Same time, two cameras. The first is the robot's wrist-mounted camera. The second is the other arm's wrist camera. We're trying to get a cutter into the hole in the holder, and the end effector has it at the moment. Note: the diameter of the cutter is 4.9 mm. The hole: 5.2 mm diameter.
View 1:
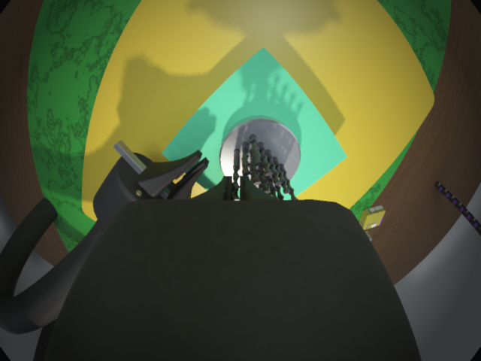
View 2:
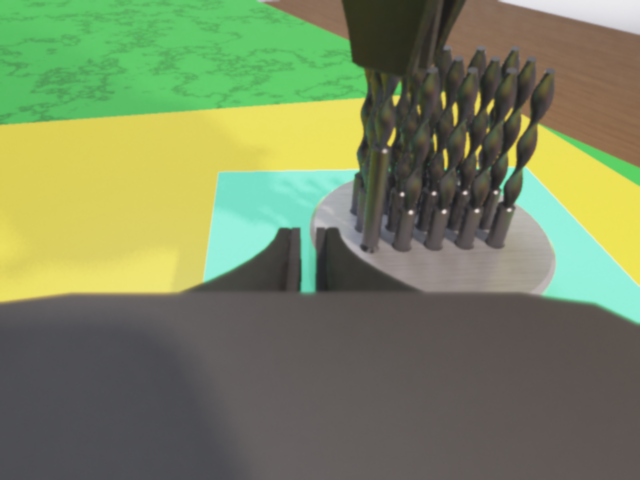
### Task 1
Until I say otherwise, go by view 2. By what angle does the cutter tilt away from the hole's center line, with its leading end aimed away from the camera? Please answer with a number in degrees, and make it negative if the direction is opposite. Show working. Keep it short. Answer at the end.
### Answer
If it were straight, the cutter would be seen about 53° from end-on
It's seen about 54° from end-on
Its tail end leans 54 - 53 = 1° away from the camera, so its leading end points toward the camera
Answer: -1
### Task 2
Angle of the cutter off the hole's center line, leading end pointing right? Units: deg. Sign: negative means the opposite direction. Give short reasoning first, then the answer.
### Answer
Leading end at (370, 243)
30 mm back along its center line: (382, 144)
If it were straight, that would be at (382, 145)
The difference has a component of 0.3 px left
At about 4.13 px/mm, that's 0.3 / 4.13 = 0.1 mm
Its tail end leans asin(0.1 / 30) = 0° that way
Answer: 0
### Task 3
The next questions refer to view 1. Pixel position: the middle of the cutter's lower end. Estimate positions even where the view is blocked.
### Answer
(236, 152)
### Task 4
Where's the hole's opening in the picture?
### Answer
(237, 151)
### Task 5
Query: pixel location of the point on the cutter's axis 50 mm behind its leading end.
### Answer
(236, 184)
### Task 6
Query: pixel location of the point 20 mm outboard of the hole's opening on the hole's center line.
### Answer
(236, 162)
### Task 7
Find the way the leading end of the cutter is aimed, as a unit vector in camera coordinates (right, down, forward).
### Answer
[-0.01, -0.52, 0.86]
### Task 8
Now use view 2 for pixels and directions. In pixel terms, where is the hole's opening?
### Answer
(369, 247)
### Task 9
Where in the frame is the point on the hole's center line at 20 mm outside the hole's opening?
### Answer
(377, 185)
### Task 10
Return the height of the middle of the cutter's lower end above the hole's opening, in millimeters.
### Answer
1.4 mm
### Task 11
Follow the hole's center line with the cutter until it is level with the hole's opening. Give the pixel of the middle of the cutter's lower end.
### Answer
(369, 247)
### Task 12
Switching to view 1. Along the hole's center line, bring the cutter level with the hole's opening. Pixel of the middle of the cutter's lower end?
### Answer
(237, 151)
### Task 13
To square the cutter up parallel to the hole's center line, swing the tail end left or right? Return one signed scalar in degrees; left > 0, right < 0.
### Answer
0
